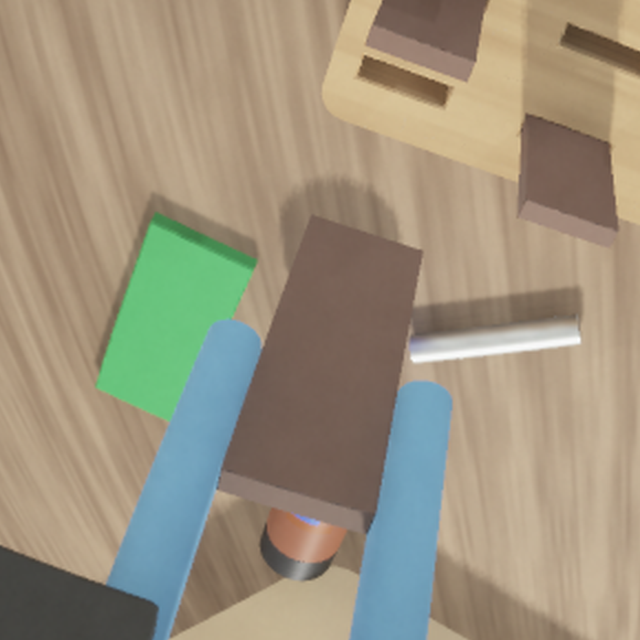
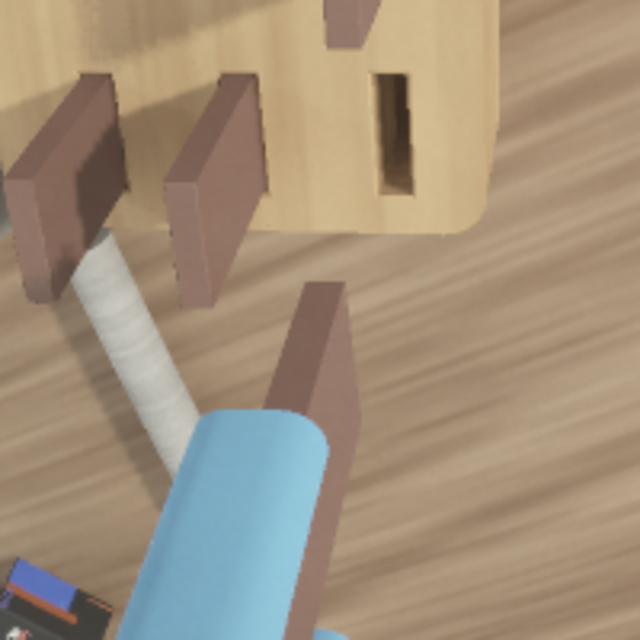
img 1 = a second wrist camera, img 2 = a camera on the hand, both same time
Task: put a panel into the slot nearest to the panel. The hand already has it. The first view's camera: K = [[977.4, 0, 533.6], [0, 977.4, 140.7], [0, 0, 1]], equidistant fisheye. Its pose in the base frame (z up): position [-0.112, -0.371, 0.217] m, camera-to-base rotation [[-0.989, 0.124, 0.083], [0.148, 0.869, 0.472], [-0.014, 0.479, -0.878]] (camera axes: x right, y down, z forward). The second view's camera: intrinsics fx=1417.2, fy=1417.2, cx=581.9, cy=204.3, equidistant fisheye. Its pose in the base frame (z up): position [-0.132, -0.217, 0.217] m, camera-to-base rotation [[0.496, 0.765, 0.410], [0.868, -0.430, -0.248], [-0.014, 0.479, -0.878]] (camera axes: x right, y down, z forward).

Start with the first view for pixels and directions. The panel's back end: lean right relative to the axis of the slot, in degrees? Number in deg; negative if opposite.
0
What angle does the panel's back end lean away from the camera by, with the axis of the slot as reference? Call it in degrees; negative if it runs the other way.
0
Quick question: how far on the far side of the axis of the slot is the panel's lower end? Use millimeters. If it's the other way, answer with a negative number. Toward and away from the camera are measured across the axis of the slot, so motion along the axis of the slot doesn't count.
1
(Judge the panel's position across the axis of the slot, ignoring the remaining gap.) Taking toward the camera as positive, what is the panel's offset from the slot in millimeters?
-1 mm
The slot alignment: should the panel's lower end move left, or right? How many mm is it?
1 mm left
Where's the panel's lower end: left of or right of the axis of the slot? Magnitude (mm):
1 mm right
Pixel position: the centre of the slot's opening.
[404, 82]
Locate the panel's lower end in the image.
[364, 242]
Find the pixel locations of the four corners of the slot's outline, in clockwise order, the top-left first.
[363, 55], [452, 87], [443, 108], [356, 76]
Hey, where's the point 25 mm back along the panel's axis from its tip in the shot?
[336, 342]
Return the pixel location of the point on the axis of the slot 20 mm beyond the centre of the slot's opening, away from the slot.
[390, 125]
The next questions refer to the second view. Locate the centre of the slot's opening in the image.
[391, 137]
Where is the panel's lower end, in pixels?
[334, 352]
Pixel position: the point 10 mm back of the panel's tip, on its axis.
[319, 405]
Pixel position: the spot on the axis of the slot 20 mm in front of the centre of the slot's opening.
[372, 202]
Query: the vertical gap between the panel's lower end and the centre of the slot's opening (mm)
58
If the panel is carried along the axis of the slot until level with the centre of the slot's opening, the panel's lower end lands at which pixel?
[399, 129]
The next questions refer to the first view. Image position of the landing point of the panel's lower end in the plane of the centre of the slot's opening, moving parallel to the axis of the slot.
[408, 88]
